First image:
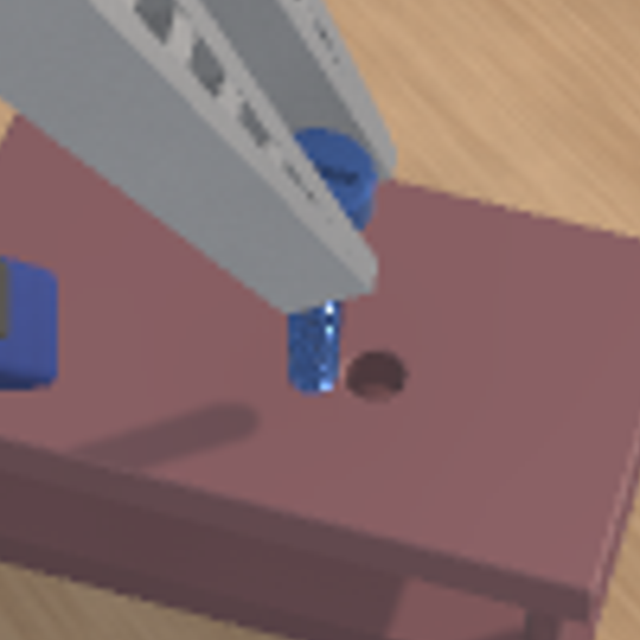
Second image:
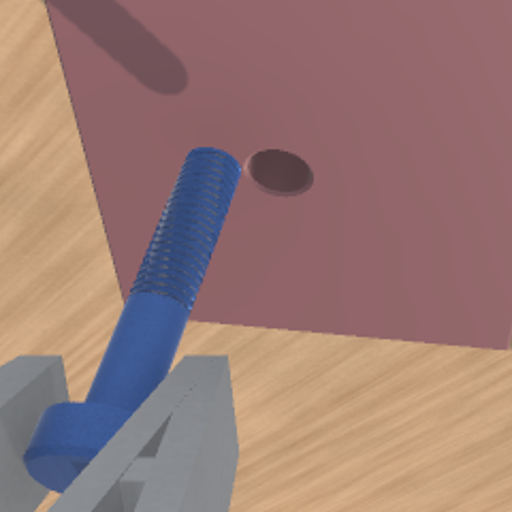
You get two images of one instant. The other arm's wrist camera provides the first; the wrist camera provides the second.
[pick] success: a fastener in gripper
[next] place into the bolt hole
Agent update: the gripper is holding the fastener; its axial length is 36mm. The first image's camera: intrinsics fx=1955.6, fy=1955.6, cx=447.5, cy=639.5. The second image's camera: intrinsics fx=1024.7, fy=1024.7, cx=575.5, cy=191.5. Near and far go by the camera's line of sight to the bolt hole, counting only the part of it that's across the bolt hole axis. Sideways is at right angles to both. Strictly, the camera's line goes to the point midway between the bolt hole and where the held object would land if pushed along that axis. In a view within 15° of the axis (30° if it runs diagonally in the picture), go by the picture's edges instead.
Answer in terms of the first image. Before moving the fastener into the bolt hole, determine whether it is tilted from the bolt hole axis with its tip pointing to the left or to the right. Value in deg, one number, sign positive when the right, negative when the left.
-2.6
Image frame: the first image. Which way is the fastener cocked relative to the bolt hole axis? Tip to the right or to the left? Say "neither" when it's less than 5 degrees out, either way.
neither
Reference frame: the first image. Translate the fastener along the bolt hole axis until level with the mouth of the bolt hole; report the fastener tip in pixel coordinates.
[313, 398]
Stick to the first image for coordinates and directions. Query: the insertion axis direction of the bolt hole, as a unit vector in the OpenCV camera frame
[-0.03, 0.50, 0.86]
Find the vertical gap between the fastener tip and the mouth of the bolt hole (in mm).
4.7
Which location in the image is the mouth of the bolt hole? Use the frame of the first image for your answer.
[374, 374]
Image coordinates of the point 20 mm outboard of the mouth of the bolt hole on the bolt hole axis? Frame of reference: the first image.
[373, 258]
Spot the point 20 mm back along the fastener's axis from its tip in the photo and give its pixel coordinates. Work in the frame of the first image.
[315, 266]
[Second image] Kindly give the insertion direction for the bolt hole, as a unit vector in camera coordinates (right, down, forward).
[0.00, -0.74, 0.68]
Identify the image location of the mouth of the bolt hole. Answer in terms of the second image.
[278, 173]
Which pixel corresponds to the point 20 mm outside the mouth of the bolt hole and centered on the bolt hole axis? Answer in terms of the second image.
[239, 317]
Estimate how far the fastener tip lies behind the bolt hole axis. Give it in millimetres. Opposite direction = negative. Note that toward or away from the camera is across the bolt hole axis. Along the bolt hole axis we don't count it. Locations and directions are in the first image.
-3.4
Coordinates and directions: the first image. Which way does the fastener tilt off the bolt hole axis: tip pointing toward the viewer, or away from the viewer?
Away
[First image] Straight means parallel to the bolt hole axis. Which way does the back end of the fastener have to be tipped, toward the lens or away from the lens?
Away from the lens
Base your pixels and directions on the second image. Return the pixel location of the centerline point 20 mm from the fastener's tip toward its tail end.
[152, 324]
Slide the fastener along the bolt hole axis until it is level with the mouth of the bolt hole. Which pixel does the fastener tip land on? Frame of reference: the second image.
[224, 133]
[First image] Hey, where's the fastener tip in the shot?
[312, 373]
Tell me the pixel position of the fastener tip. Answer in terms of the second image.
[214, 163]
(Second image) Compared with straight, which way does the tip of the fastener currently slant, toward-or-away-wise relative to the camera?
Toward the camera
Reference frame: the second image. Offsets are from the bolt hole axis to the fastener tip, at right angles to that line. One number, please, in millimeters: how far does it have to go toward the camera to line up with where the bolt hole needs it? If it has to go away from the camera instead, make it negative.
-4.0 mm
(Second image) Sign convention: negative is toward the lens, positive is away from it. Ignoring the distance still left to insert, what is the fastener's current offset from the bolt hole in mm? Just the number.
-4.0
